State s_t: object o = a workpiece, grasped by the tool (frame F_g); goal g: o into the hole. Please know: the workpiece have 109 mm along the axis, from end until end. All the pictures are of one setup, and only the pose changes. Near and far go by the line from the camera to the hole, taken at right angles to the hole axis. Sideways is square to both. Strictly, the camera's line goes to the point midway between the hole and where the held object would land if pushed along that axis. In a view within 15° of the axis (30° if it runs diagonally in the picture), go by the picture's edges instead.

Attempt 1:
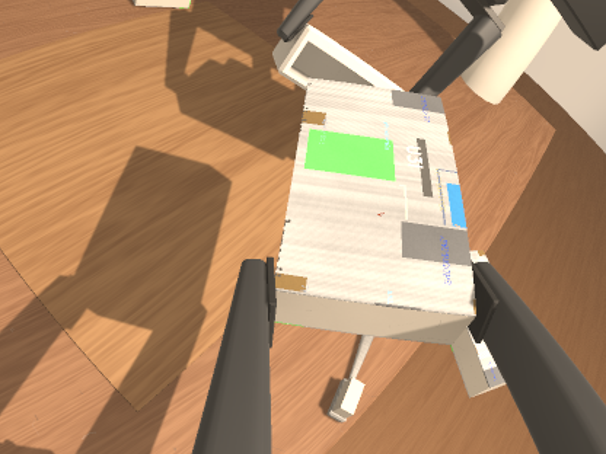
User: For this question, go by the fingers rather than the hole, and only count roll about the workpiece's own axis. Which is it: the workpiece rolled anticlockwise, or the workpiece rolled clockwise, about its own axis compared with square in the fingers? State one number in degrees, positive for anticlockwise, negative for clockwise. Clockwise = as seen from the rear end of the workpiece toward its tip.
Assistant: 2
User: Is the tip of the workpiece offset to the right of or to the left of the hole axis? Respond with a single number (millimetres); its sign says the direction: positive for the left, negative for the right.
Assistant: -1
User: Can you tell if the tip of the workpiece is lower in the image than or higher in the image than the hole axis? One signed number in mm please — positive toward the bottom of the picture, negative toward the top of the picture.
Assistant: -5
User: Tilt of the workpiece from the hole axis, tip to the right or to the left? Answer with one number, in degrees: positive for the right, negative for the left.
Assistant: 10
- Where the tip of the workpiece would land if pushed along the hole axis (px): [342, 75]

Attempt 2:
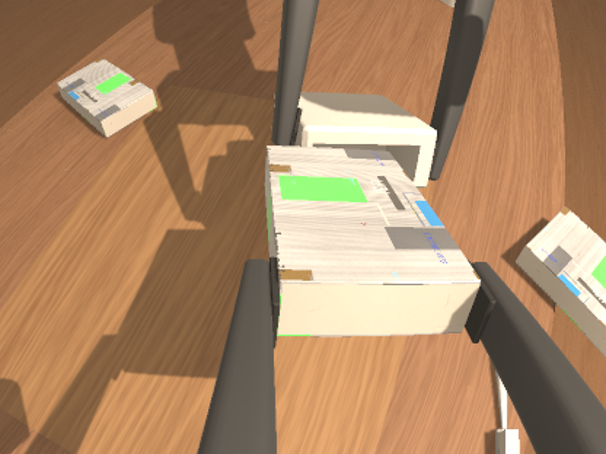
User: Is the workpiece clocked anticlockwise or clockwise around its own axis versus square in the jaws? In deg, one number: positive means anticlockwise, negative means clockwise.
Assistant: 0
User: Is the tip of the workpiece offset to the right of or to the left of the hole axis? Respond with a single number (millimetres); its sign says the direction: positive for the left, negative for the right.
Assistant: 25
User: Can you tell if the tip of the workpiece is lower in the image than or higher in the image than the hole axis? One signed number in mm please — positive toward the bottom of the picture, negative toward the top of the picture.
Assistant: -2
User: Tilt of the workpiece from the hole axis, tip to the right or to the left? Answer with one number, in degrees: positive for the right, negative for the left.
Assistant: 8
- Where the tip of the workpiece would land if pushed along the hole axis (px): [322, 161]

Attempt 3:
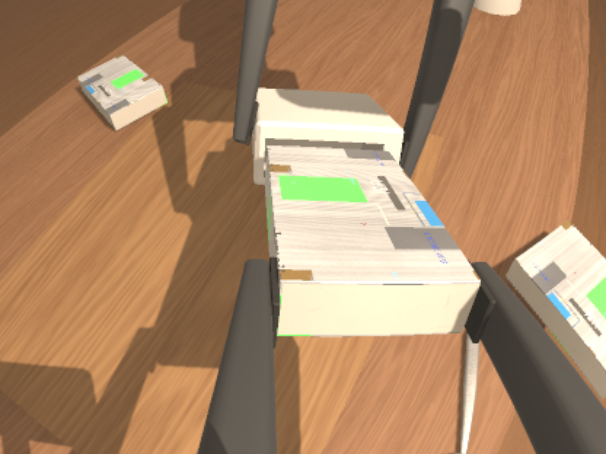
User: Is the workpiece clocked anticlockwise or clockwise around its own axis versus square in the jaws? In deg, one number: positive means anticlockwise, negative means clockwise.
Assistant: 0
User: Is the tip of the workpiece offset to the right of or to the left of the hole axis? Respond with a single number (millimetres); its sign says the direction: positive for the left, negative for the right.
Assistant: 0
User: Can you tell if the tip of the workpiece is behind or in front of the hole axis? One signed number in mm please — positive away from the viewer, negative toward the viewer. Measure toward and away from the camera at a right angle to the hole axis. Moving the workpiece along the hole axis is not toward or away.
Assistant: 0
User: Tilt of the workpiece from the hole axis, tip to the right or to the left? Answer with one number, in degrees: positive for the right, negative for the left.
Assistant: 0
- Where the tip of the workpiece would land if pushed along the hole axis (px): [324, 160]

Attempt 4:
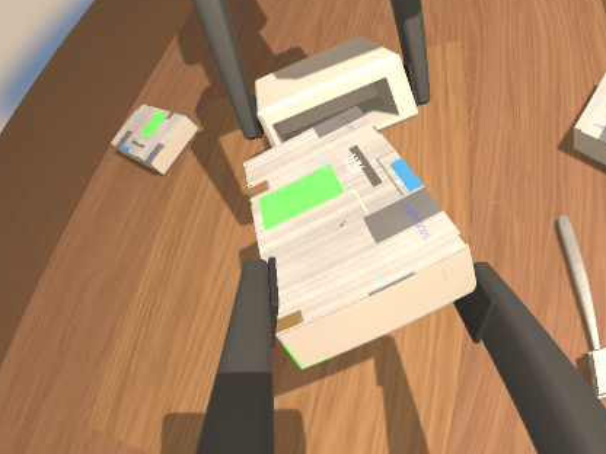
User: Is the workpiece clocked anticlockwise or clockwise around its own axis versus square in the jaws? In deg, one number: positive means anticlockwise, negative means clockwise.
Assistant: 30
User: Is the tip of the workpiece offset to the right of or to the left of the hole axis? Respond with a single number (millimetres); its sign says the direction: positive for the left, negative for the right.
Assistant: 20
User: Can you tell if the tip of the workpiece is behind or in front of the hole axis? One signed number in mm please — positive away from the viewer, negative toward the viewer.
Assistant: 5
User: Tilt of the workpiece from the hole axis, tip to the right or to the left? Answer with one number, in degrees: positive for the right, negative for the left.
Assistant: -3
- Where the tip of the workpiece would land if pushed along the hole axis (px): [306, 144]

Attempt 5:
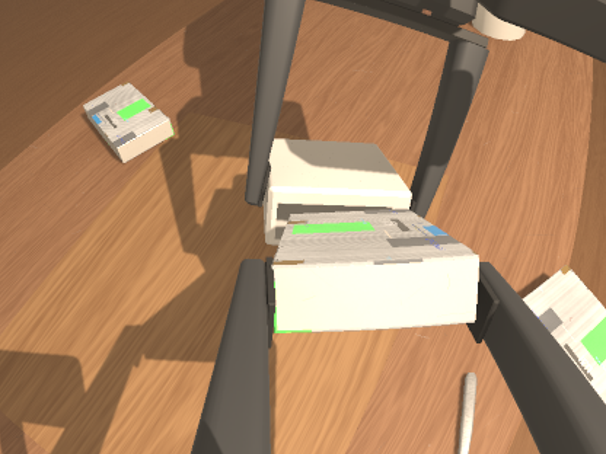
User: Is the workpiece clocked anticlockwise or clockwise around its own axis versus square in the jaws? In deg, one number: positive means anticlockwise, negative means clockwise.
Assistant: 6
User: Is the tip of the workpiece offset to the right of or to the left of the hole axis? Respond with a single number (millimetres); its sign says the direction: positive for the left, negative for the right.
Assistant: -7
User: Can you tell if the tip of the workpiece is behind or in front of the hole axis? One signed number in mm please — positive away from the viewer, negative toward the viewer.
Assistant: 3
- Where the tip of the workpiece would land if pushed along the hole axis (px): [347, 223]

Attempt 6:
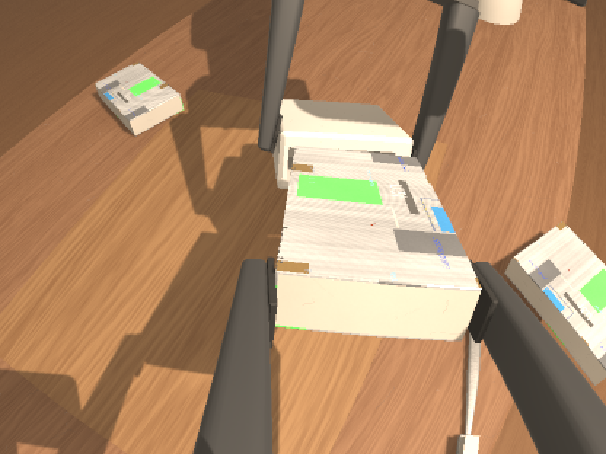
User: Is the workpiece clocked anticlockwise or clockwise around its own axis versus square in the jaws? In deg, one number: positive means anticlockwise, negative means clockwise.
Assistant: 0
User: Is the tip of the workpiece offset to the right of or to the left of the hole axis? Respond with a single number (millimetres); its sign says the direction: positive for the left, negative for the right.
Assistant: -5
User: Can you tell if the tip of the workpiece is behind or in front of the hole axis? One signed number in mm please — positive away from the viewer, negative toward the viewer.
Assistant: -9
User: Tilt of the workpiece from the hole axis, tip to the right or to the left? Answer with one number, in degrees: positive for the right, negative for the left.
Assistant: 7
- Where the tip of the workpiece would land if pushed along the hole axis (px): [342, 149]
